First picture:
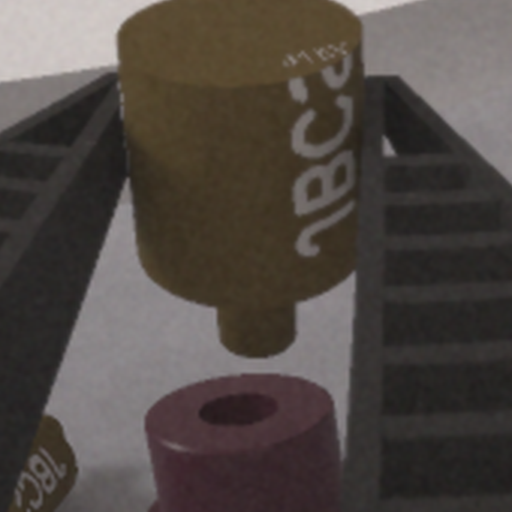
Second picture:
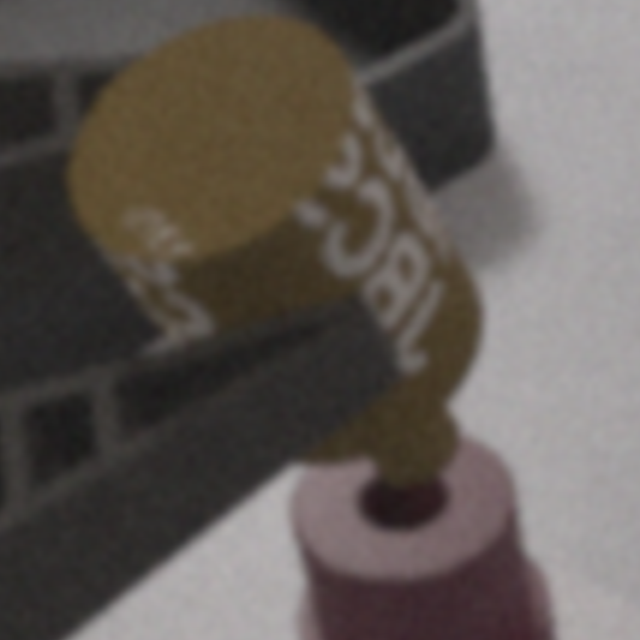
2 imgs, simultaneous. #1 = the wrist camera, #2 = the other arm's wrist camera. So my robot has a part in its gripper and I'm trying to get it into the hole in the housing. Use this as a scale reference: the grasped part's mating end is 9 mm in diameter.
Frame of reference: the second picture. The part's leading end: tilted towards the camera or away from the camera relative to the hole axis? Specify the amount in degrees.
away, 6.3°

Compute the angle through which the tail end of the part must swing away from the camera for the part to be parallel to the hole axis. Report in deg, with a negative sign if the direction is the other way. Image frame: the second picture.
6.3

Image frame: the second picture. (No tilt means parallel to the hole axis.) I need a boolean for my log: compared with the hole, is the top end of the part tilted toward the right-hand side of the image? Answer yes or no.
no

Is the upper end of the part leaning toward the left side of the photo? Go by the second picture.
Yes

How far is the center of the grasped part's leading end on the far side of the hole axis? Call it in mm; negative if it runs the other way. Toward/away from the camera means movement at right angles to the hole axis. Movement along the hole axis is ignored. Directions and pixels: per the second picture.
-3.1

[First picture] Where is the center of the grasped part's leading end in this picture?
(257, 335)

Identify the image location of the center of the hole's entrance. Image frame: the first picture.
(238, 409)

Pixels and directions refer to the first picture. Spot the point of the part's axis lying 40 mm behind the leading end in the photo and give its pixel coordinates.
(239, 43)

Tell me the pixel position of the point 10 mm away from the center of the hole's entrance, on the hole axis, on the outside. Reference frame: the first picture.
(226, 337)

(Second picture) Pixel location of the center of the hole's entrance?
(403, 499)

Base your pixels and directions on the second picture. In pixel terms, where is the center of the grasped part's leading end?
(418, 447)

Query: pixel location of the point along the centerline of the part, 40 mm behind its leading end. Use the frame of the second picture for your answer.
(218, 147)

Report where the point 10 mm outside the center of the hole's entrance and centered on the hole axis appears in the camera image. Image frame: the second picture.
(388, 420)

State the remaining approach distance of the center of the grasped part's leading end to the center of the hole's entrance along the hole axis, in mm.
9.0 mm

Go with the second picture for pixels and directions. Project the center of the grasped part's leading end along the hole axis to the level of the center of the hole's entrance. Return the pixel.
(431, 518)

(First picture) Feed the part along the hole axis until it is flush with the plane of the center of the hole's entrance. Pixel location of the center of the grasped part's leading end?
(267, 399)

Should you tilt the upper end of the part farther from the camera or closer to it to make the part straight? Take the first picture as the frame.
farther

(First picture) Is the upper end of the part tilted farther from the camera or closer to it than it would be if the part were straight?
closer
